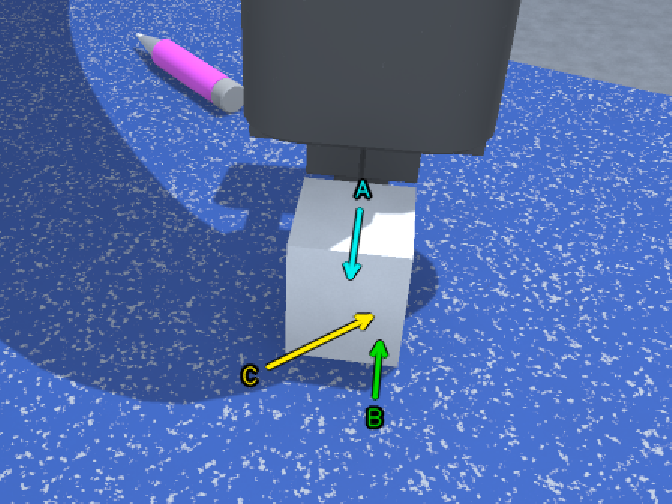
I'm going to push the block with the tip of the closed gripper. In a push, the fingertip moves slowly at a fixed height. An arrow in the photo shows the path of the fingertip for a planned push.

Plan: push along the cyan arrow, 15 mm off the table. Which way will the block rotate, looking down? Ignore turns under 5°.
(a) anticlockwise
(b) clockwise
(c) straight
c
